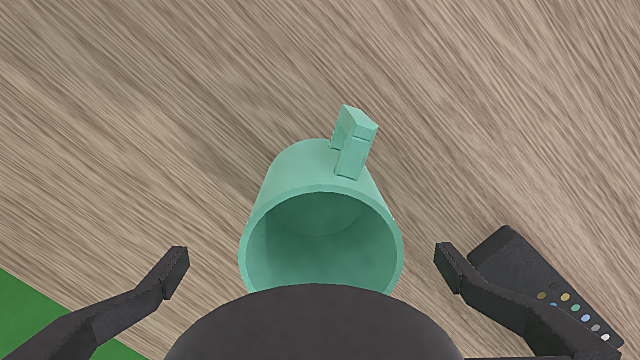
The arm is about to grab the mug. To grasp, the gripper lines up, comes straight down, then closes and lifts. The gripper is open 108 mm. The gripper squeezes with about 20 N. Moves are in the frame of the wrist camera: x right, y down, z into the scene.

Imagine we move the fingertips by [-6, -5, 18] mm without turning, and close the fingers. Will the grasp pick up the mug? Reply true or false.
true

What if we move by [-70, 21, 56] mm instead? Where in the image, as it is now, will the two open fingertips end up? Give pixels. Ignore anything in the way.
[111, 268] and [288, 265]
